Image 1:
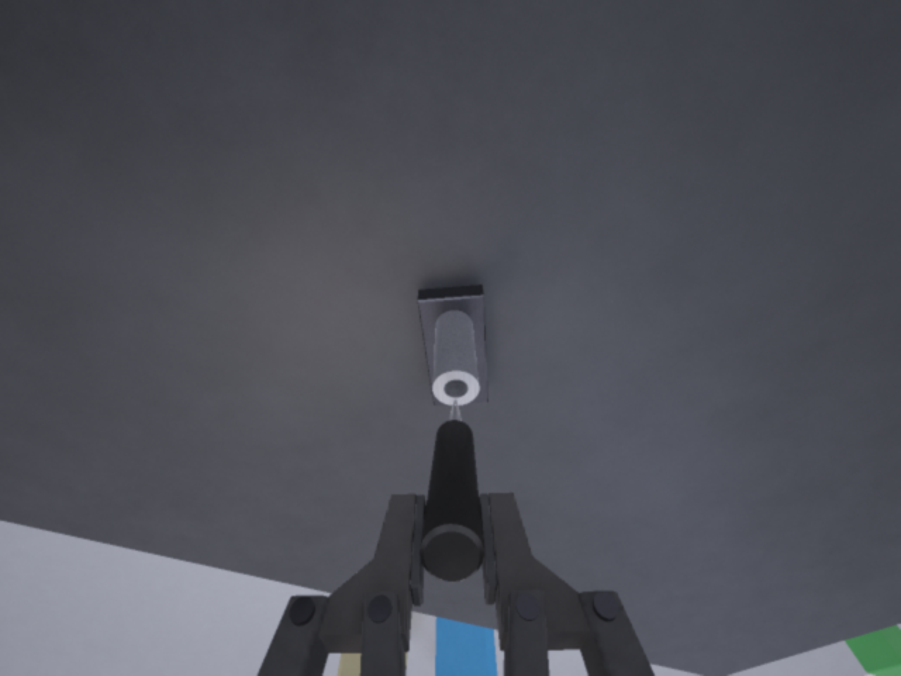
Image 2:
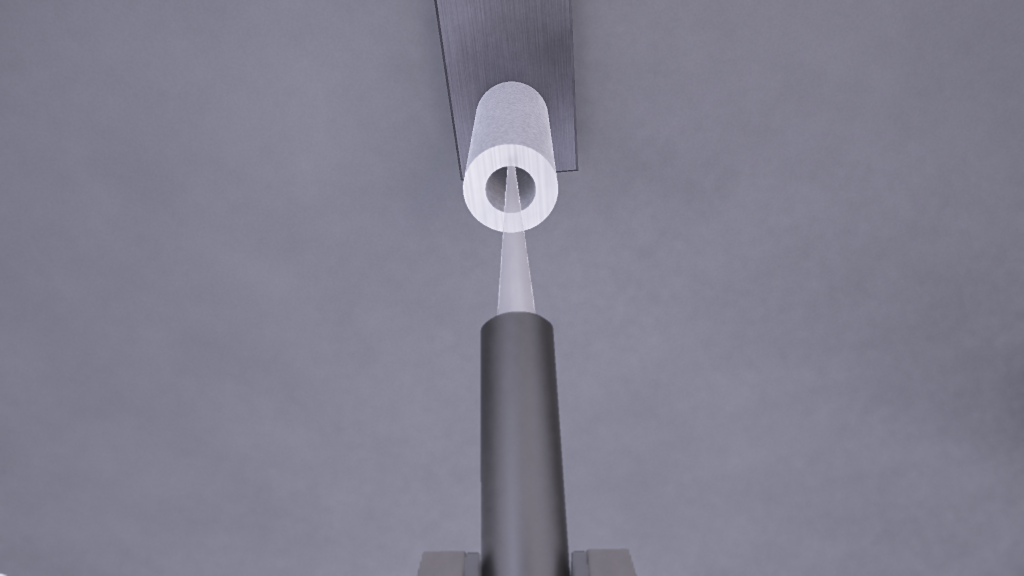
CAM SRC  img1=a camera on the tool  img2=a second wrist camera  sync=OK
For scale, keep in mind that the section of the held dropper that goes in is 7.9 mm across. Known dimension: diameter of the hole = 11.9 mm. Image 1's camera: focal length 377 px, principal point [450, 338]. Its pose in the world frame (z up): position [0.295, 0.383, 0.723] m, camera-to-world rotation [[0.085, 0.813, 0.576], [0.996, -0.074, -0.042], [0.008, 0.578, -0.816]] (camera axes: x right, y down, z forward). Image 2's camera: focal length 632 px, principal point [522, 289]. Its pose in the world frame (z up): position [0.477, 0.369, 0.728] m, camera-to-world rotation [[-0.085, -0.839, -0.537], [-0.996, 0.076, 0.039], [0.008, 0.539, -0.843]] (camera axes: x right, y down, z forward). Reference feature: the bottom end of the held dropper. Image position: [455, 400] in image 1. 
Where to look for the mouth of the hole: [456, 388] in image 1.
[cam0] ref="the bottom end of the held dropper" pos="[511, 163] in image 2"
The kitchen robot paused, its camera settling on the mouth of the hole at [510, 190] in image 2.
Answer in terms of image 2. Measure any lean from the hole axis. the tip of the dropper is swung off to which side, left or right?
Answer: left
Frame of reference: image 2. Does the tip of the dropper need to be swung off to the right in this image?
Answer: Yes.
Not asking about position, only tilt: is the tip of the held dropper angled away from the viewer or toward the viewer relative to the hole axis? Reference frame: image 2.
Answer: toward
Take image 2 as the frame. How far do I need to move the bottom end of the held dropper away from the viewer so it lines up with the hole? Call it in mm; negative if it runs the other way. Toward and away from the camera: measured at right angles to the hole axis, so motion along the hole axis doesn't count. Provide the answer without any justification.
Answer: +6.9
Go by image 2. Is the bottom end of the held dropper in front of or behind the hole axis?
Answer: in front
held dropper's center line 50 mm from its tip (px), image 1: [454, 446]
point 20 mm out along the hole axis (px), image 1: [456, 420]
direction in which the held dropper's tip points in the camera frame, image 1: [0.02, -0.16, 0.99]
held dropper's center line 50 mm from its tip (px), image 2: [518, 367]
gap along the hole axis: 1.0 mm
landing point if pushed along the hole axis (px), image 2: [511, 162]
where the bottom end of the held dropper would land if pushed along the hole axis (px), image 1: [455, 399]
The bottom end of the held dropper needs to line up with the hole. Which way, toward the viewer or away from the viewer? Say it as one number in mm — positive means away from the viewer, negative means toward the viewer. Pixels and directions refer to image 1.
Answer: -6.9
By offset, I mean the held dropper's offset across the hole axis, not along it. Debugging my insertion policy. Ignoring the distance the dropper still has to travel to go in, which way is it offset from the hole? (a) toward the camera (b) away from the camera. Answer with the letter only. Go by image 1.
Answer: b
